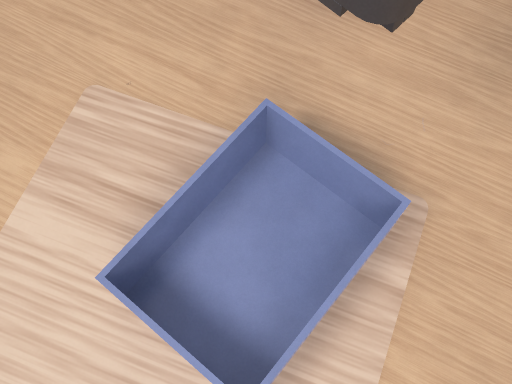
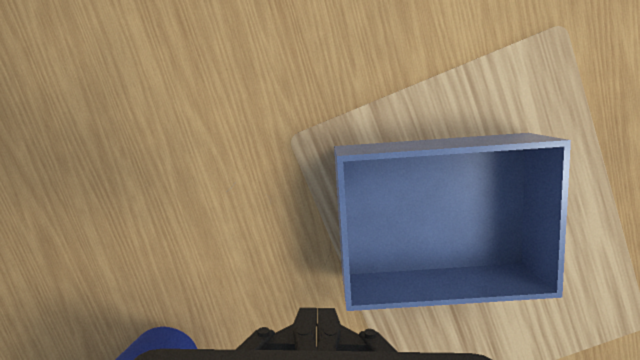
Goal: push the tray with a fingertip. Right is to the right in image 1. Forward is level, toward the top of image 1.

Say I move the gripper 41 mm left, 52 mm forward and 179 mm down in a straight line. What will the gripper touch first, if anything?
The tray
